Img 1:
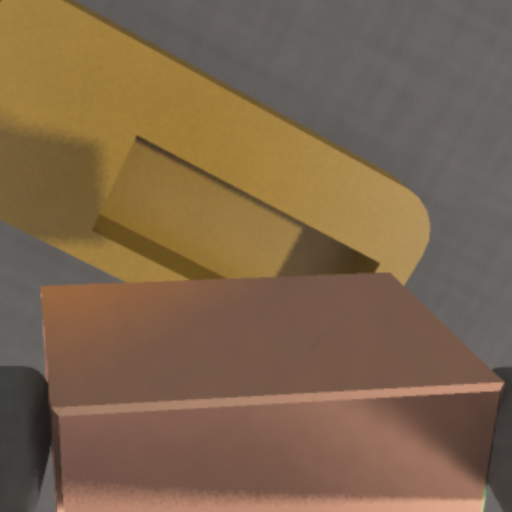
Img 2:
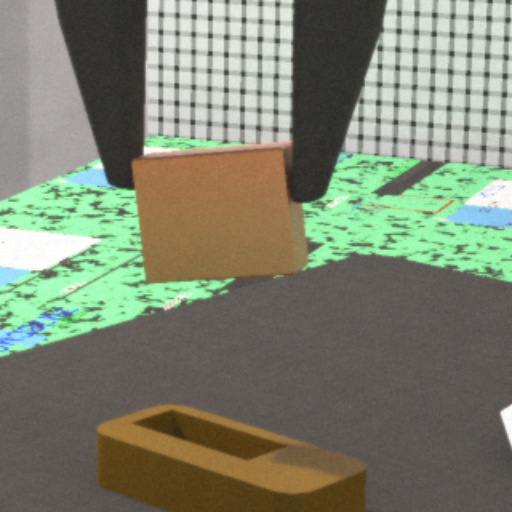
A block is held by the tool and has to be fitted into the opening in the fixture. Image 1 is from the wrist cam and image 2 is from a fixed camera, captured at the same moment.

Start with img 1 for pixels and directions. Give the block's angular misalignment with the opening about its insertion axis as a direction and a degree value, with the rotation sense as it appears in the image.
anticlockwise 27 deg
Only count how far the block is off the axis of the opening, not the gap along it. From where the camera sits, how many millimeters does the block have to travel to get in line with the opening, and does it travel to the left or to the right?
5 mm, to the right
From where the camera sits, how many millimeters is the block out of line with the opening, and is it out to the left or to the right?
5 mm, to the left
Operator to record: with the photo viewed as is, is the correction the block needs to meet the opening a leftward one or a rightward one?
Rightward
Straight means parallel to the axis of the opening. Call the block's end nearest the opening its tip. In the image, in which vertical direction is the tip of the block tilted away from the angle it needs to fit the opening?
Up
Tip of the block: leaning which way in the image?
Left
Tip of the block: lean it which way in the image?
Right
